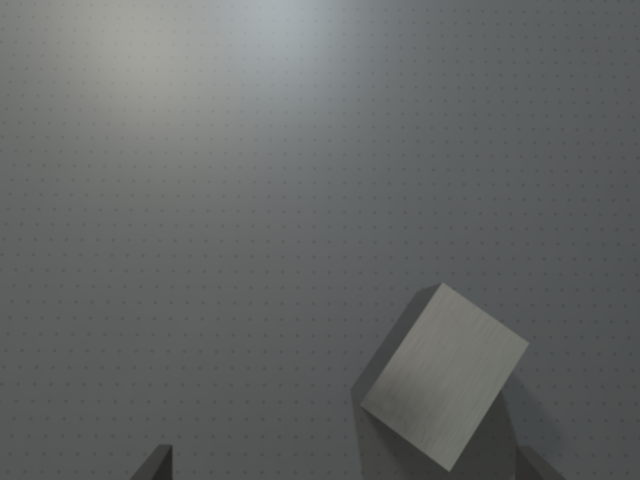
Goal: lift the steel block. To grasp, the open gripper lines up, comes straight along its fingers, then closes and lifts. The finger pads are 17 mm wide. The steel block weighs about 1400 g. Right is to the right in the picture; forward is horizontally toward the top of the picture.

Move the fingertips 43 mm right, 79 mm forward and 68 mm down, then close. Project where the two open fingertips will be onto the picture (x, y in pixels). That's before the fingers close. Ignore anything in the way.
[315, 248] and [532, 250]

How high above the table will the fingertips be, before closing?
58 mm

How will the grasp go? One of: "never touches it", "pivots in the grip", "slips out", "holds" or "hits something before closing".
never touches it

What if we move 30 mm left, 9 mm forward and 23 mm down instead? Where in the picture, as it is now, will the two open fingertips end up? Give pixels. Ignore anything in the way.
[107, 425] and [401, 426]

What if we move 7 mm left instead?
[149, 472] and [492, 472]
